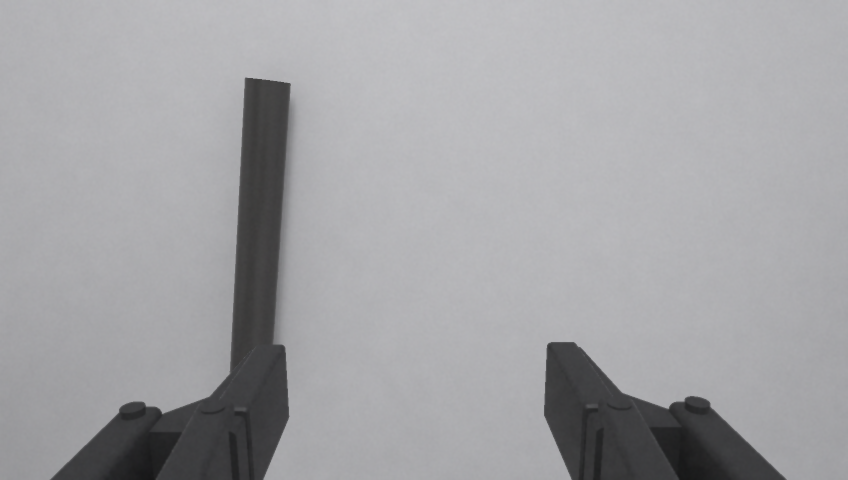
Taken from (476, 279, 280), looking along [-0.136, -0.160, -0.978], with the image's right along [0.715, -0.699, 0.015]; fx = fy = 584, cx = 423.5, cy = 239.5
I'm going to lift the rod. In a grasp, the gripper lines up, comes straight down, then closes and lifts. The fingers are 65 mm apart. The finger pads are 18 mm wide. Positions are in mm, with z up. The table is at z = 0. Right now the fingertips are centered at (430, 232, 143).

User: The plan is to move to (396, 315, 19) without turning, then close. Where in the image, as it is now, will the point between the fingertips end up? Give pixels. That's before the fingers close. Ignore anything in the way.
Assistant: (229, 183)

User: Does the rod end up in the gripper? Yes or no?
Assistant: No
